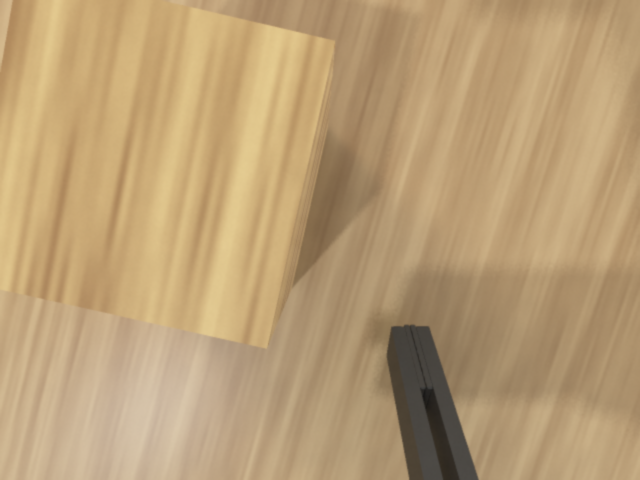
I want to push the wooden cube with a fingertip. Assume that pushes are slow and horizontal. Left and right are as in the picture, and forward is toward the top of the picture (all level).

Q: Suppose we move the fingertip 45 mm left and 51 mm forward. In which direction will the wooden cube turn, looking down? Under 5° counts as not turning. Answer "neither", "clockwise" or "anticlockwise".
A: anticlockwise

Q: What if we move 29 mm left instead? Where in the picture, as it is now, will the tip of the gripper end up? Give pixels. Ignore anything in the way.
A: (317, 338)

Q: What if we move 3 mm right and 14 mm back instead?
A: (415, 380)

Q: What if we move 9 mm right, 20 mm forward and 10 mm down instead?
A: (426, 271)

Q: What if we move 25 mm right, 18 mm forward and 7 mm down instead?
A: (473, 279)
